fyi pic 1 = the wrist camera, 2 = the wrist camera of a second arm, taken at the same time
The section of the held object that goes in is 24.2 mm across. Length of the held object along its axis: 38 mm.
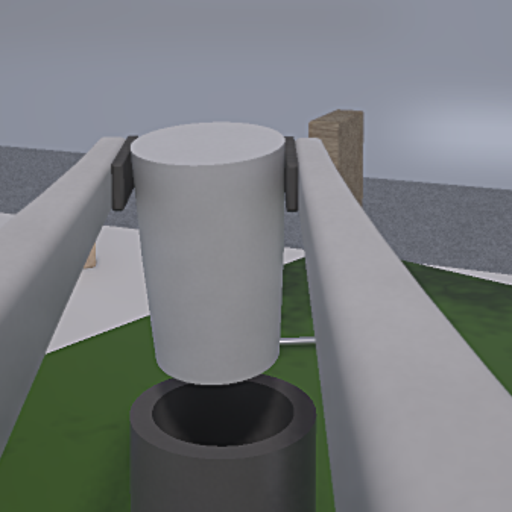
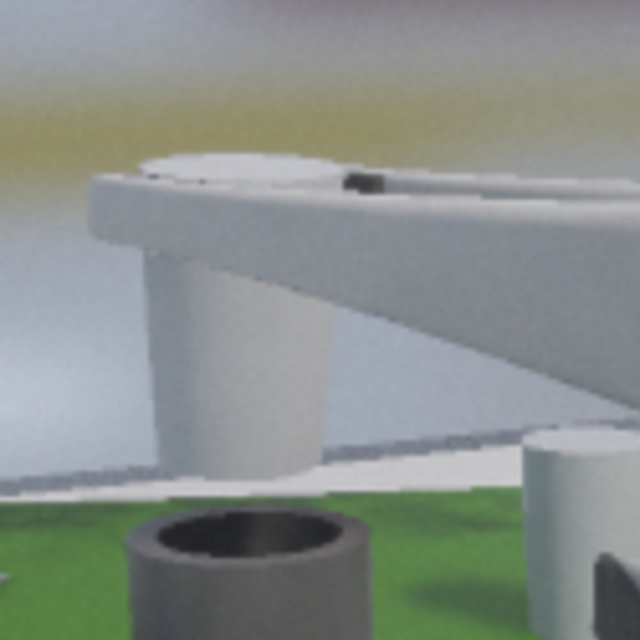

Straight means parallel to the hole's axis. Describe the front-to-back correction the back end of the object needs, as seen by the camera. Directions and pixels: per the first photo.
Leaning away from the camera
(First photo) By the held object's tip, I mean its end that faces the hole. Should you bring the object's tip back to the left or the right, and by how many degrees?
The left, 3°
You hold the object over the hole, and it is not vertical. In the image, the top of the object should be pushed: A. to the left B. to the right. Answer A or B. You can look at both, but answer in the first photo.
B
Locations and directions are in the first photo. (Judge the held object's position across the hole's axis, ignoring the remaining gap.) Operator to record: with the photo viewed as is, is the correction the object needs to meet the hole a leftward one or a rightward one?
Rightward
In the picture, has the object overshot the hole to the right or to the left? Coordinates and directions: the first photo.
It has overshot to the left.
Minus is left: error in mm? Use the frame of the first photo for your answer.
-1.0 mm
